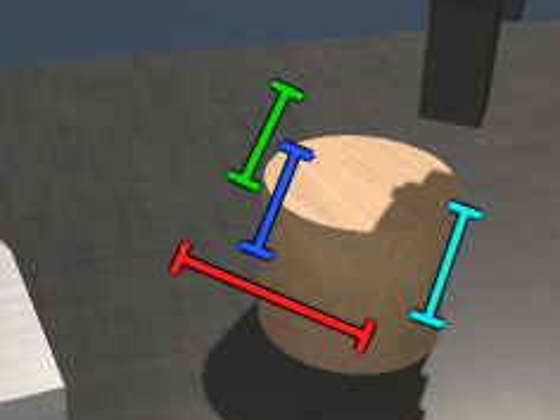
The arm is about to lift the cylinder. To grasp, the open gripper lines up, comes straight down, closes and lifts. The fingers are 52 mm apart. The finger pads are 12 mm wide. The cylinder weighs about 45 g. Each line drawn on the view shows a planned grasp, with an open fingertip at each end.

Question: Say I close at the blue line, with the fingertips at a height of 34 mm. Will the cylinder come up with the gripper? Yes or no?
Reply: No
